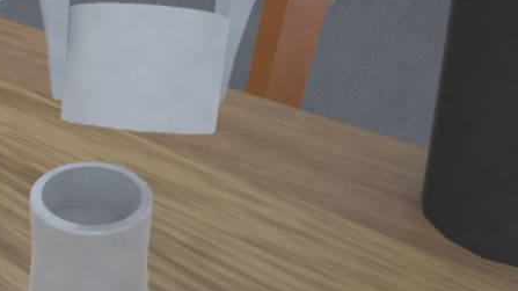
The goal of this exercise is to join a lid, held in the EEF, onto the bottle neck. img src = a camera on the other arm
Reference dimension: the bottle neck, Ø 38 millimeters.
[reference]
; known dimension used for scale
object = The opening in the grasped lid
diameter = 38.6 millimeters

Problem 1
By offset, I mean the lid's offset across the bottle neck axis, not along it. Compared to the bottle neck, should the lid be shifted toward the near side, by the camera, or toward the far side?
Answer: Toward the far side, 6 mm.

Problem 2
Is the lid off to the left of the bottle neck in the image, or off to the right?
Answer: It's off to the right.

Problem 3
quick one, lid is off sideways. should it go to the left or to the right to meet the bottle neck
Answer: to the left

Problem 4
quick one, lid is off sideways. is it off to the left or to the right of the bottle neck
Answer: to the right

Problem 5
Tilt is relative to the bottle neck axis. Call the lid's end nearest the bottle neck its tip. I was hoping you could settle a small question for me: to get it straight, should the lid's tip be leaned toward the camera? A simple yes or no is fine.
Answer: No

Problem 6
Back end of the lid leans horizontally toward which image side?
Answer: Right

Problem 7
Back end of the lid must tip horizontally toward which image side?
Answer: Left
